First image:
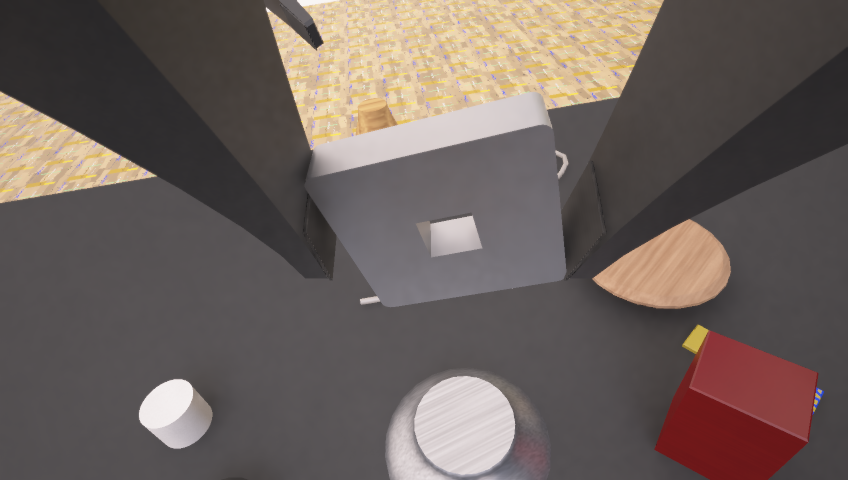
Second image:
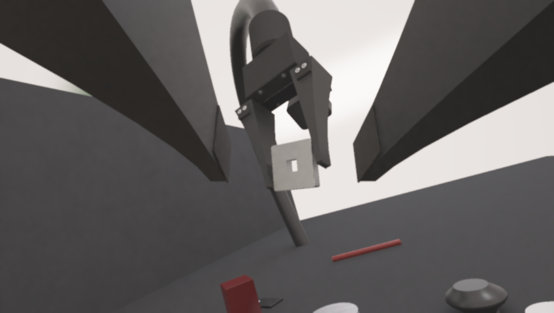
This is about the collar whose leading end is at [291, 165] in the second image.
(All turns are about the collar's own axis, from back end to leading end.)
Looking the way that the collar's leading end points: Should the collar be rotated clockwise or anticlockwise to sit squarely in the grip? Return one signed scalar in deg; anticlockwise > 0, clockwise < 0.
-16
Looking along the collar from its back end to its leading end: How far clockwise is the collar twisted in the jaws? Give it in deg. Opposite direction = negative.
-16
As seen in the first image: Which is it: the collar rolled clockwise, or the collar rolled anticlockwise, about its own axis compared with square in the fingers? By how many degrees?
16° anticlockwise
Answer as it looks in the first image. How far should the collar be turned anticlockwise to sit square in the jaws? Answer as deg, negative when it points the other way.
-16
